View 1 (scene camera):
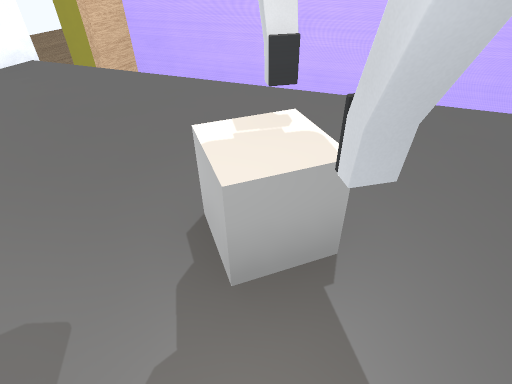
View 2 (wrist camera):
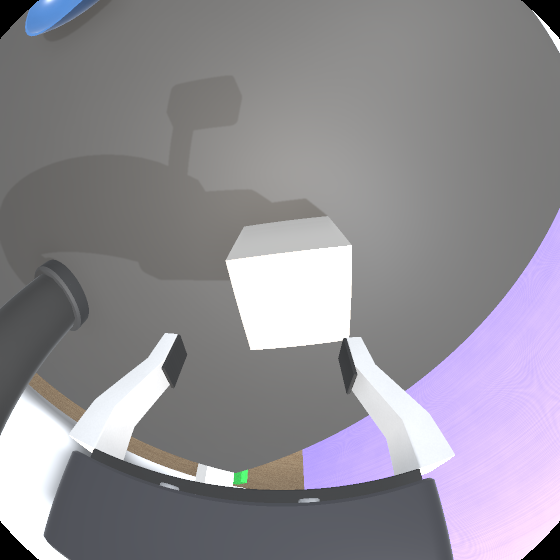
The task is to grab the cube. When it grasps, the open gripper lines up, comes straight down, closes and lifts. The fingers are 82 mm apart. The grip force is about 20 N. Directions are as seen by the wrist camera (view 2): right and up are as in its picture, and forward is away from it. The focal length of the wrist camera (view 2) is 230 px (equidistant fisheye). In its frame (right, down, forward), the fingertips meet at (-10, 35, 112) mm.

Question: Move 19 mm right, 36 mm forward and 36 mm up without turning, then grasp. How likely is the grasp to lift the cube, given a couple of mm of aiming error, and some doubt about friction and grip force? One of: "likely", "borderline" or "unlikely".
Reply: likely

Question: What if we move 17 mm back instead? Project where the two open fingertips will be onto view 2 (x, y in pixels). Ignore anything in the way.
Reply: (170, 354) and (350, 359)

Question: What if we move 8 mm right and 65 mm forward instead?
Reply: (225, 323) and (329, 324)

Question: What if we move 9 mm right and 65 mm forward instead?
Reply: (226, 323) and (329, 324)

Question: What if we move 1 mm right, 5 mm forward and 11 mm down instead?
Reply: (190, 360) and (338, 364)

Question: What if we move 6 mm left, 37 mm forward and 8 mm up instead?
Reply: (196, 318) and (318, 320)

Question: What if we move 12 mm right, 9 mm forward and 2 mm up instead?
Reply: (209, 338) and (356, 339)

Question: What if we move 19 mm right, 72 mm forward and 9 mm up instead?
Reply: (240, 311) and (340, 311)

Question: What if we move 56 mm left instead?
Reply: (107, 335) and (230, 348)
